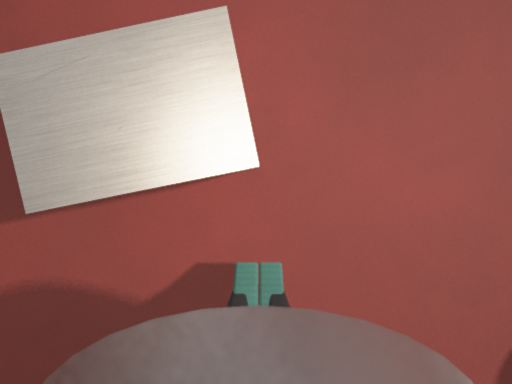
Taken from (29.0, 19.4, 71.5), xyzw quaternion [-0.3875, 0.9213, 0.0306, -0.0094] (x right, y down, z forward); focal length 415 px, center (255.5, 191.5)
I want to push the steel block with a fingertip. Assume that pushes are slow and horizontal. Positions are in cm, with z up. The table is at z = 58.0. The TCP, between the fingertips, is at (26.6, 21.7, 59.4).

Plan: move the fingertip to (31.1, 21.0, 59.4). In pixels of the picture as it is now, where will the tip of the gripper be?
(166, 154)

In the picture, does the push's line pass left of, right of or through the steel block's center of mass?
Through it

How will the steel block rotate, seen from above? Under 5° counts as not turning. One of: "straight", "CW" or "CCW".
straight

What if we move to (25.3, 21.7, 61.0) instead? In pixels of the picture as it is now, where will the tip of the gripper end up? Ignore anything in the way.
(293, 332)

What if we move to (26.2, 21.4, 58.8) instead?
(274, 278)
